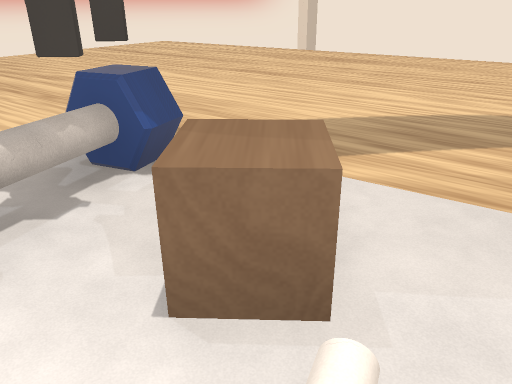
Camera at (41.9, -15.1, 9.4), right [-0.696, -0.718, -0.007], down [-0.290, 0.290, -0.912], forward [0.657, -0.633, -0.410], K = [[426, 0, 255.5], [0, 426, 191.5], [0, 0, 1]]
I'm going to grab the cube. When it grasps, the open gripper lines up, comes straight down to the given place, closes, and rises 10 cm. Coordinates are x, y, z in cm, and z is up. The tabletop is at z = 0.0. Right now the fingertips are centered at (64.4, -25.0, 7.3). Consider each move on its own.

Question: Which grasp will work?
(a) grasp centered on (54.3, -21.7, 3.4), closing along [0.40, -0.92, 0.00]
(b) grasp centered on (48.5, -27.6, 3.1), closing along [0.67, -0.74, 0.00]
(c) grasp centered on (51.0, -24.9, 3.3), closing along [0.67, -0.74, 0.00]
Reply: (c)

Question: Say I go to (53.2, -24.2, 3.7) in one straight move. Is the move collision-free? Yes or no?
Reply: No

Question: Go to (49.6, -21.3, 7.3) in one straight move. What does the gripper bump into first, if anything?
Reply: Nothing

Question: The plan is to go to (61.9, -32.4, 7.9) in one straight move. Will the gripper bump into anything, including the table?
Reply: No.

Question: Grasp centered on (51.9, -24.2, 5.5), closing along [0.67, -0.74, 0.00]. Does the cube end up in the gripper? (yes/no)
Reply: no

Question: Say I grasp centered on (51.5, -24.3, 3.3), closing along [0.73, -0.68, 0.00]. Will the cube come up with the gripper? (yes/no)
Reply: yes

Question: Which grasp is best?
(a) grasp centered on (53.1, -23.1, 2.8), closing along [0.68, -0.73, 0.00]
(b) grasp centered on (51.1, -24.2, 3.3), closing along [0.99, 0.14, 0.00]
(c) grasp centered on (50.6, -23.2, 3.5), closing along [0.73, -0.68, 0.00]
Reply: (a)
